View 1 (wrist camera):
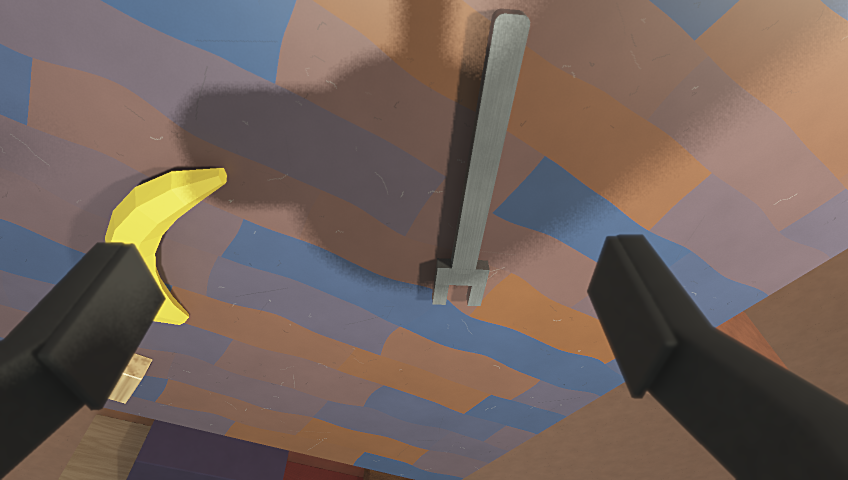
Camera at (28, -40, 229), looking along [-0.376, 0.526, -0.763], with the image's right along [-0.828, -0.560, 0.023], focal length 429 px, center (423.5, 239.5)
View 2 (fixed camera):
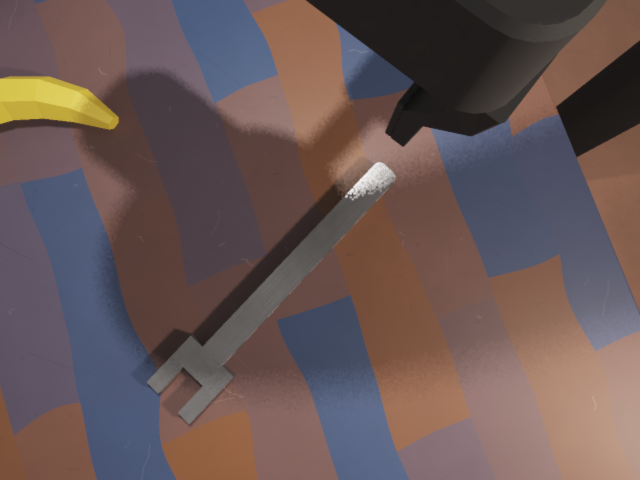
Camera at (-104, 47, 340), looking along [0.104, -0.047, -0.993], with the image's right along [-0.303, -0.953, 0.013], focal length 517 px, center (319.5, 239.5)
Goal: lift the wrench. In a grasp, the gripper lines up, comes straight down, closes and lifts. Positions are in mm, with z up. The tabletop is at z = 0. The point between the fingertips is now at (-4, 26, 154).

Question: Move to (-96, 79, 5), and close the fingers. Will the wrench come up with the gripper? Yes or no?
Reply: Yes

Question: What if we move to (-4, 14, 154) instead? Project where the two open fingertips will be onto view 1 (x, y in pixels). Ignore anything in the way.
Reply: (163, 240) and (633, 233)

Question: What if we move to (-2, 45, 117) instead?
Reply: (185, 225) and (510, 220)

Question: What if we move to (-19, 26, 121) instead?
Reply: (251, 215) and (592, 210)

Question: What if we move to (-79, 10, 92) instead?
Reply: (434, 210) and (701, 207)

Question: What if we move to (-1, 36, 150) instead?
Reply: (138, 280) and (552, 273)

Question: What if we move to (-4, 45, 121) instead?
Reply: (184, 237) and (516, 232)

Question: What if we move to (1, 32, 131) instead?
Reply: (167, 220) and (542, 215)
